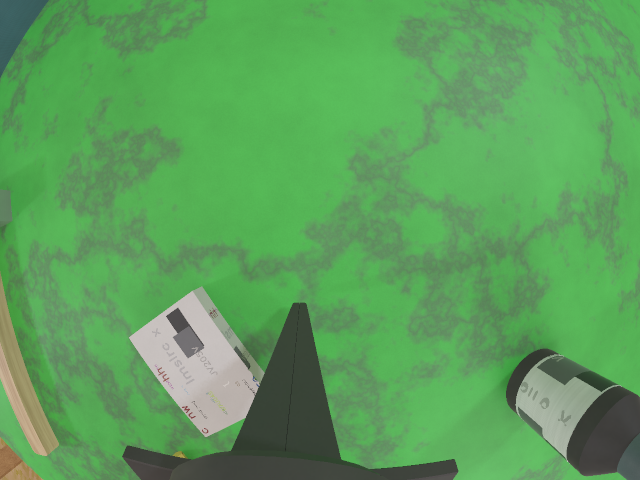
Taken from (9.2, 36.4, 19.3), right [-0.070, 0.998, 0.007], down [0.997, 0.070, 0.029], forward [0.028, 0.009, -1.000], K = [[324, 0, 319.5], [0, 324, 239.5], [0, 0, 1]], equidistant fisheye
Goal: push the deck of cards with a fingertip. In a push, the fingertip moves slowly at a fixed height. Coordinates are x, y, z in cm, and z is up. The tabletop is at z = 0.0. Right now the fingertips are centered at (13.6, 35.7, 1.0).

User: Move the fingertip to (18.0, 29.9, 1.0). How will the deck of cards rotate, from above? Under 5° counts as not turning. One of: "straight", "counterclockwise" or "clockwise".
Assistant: straight

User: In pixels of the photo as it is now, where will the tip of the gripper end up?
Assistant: (204, 364)
